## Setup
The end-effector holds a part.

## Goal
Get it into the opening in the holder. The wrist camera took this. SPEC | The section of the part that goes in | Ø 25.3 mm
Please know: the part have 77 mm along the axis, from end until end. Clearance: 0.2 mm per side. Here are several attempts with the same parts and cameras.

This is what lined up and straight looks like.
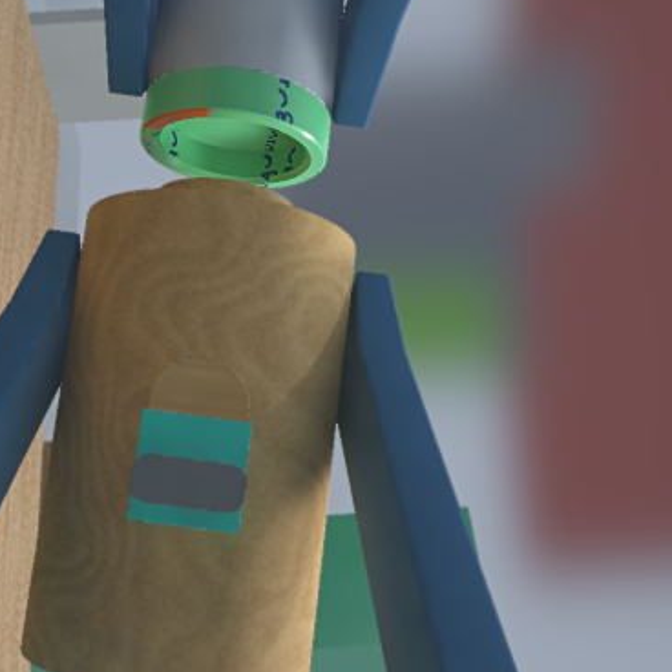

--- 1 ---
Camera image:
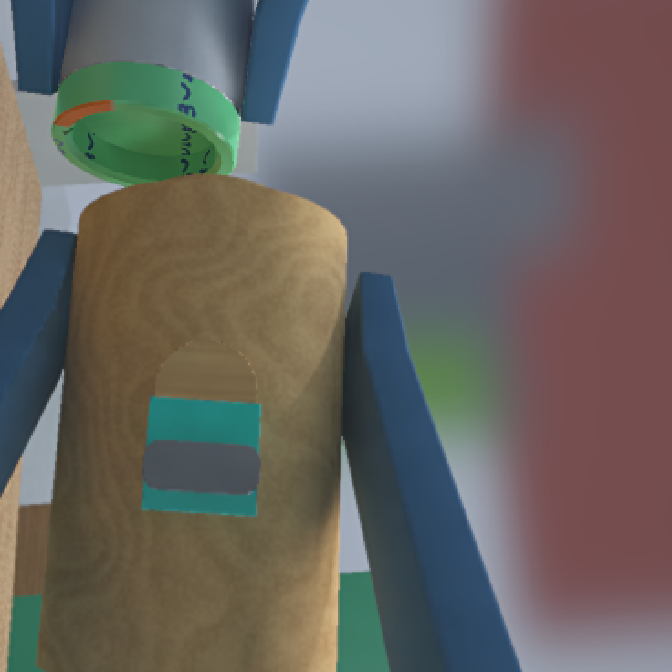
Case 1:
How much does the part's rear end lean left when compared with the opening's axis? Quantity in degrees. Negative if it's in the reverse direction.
-4

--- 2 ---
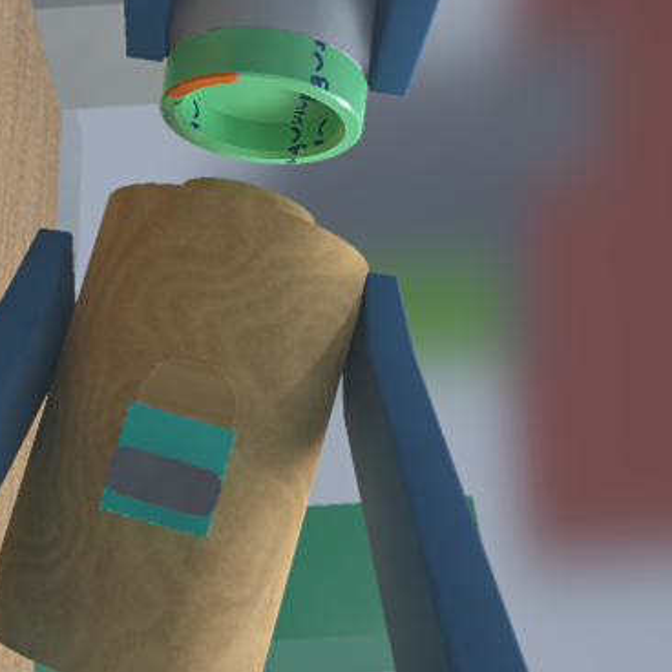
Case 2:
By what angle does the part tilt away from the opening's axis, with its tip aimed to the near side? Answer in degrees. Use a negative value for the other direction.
0
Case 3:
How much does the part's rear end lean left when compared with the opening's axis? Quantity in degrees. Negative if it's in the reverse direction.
8

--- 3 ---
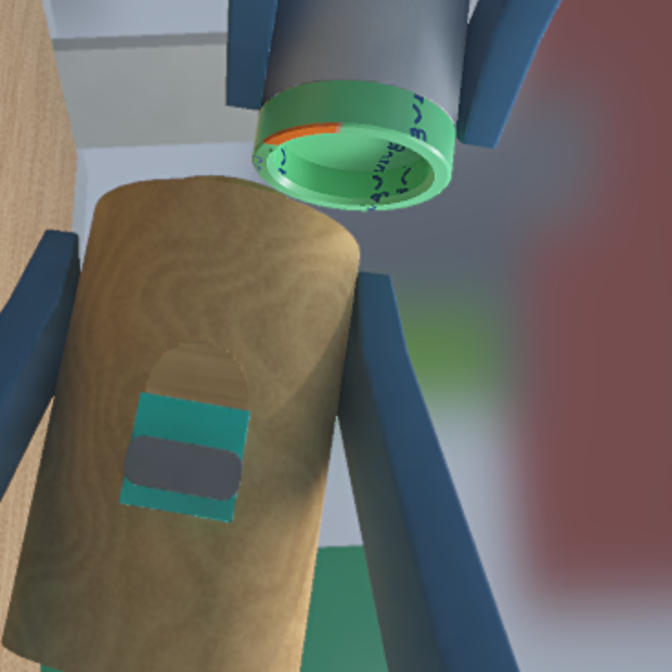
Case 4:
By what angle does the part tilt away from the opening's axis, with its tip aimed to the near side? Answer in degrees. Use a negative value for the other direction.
-2
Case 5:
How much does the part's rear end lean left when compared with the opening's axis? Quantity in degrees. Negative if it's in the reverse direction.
1

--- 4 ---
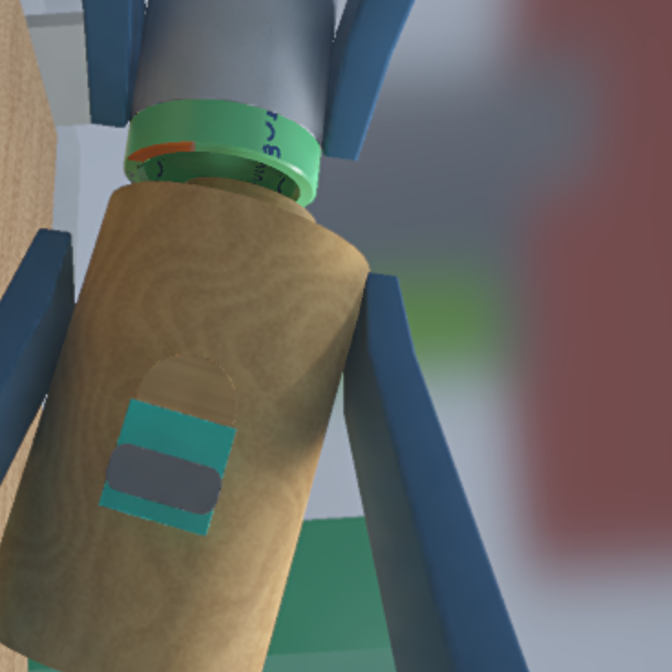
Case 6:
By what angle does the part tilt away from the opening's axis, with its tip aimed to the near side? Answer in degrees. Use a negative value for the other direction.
0
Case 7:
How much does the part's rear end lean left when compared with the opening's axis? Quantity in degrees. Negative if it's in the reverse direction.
9

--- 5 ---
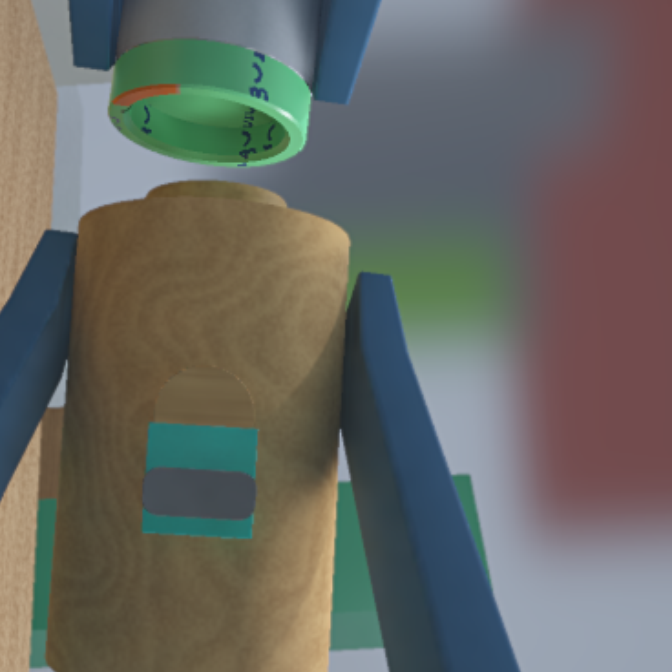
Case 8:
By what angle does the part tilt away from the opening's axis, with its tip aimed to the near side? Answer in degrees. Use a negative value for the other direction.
0
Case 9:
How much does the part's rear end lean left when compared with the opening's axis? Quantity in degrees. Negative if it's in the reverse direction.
-4

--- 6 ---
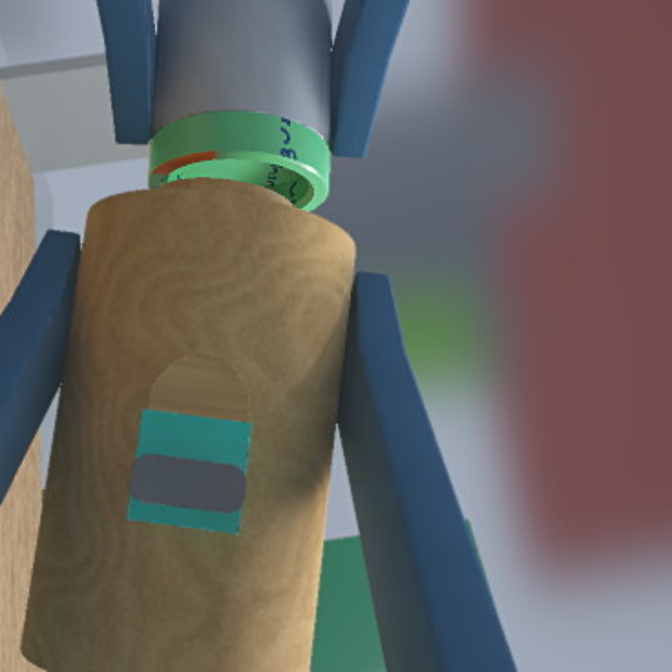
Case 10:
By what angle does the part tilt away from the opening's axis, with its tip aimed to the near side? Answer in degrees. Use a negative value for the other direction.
2
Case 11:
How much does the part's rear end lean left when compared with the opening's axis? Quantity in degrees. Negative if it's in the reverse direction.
5

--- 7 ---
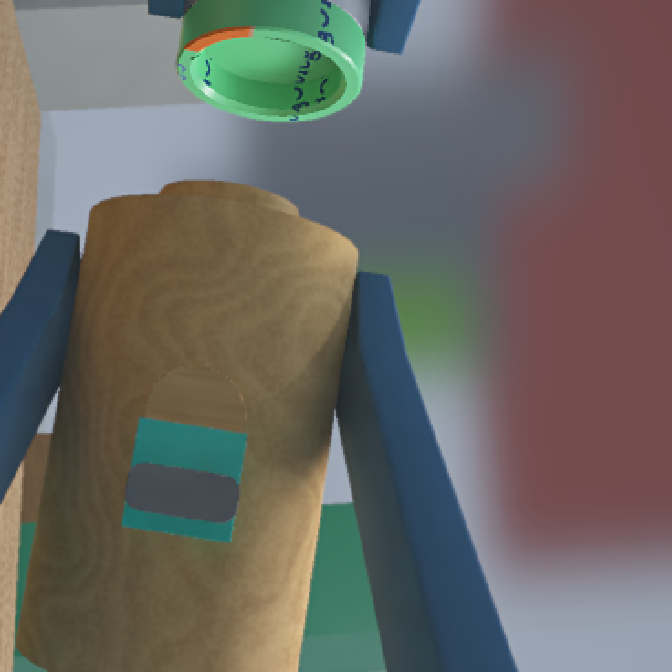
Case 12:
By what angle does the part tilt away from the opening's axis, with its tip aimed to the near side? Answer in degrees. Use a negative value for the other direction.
3
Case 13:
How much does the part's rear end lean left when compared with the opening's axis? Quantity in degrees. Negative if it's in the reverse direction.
2
